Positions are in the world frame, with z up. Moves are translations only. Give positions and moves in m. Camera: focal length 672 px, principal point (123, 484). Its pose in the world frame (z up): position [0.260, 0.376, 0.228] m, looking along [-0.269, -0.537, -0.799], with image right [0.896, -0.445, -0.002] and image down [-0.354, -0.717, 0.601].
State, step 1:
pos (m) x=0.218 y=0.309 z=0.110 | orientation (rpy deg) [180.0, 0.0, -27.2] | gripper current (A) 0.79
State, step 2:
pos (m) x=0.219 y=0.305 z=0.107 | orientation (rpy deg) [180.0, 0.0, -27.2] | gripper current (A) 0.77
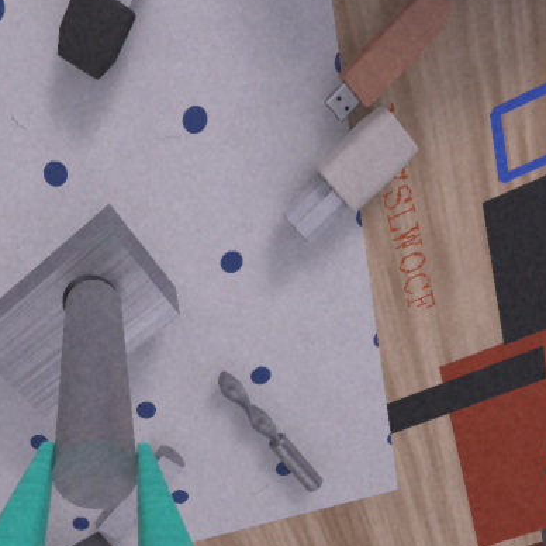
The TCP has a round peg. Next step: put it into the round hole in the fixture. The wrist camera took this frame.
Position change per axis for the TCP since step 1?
x=0.001 y=-0.004 z=-0.003
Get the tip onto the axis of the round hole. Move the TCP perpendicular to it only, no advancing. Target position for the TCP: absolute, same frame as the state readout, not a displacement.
x=0.218 y=0.306 z=0.107
